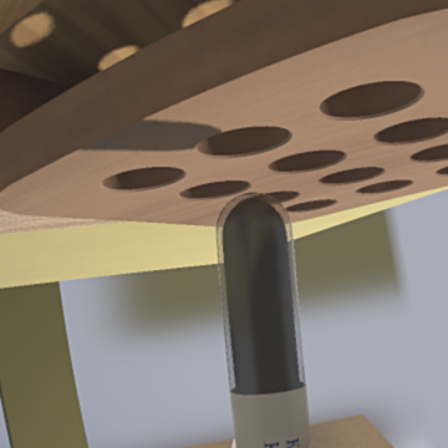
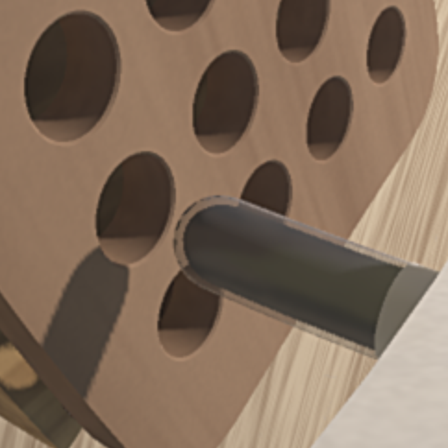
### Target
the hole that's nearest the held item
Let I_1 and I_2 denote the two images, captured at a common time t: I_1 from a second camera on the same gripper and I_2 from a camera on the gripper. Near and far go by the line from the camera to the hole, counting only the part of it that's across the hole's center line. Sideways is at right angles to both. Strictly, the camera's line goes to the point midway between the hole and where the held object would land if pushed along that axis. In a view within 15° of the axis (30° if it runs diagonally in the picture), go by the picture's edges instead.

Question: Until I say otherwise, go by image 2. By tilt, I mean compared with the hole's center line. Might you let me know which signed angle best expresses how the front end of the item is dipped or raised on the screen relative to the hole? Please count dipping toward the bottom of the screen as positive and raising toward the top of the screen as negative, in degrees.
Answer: -3°
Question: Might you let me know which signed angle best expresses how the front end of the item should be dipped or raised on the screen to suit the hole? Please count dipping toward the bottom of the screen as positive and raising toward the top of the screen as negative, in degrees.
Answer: +3°
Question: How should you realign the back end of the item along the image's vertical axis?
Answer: Tilt it up
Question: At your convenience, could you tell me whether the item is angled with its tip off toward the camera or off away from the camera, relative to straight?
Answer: Toward
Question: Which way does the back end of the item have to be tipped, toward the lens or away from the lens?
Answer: Toward the lens
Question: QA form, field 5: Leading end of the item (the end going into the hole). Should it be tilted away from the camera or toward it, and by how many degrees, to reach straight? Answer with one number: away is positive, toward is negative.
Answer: 4°
